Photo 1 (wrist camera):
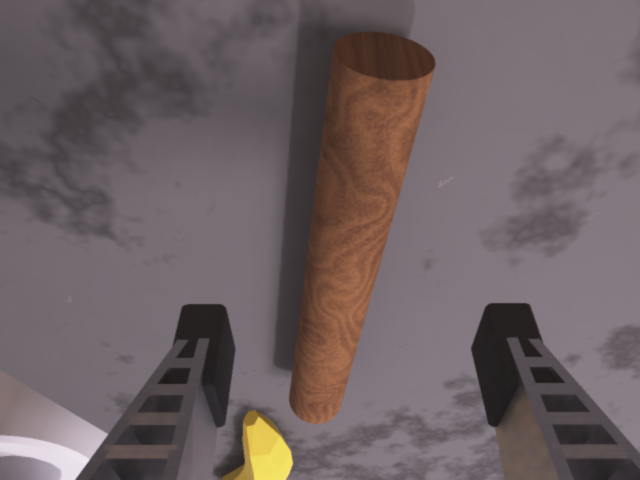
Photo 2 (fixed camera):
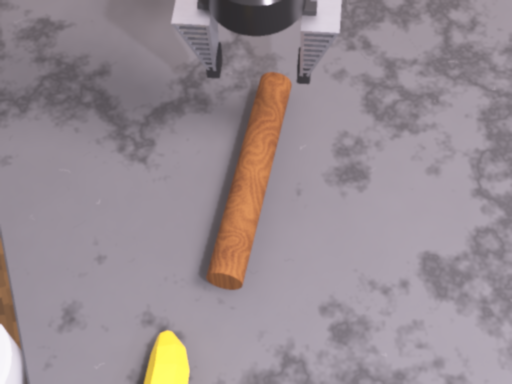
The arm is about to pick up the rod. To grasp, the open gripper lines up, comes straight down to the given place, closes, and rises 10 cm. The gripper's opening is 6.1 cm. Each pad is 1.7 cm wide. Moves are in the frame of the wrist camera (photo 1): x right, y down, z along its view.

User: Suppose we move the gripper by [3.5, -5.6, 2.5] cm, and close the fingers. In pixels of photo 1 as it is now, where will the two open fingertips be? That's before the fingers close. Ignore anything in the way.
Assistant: [363, 124] and [569, 123]

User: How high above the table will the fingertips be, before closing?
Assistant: 2.0 cm

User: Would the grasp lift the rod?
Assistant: No

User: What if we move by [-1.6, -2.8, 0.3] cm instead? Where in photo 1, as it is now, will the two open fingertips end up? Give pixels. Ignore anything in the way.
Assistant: [169, 215] and [409, 214]

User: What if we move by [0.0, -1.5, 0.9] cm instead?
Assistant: [237, 264] and [467, 263]

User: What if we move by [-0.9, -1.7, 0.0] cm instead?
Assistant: [194, 260] and [440, 259]

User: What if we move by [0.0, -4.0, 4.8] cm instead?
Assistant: [255, 185] and [435, 184]

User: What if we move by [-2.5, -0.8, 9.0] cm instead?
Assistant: [208, 273] and [353, 272]

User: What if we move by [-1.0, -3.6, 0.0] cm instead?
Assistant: [190, 182] and [436, 180]

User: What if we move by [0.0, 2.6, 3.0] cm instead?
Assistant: [248, 396] and [447, 395]
